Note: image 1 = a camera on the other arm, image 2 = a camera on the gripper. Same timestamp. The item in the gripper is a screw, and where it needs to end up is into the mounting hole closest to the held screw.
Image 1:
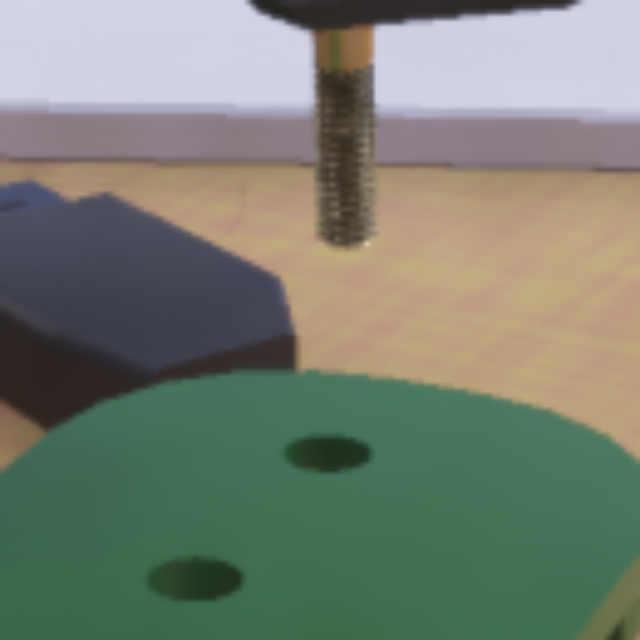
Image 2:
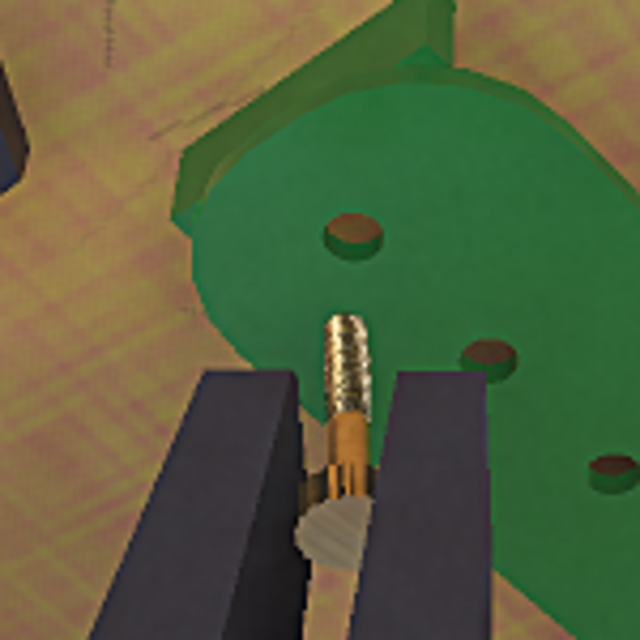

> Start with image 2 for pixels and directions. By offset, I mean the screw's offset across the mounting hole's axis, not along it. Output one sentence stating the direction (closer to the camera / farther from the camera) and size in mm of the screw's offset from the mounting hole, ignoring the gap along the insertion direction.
The screw is 1.0 mm closer to the camera.
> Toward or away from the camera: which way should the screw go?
Away from the camera
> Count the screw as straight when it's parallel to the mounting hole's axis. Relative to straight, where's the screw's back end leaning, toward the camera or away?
It's leaning away from the camera.
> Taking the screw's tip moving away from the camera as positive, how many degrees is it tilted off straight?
-4°
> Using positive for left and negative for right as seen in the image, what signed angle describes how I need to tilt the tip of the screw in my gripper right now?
-4°
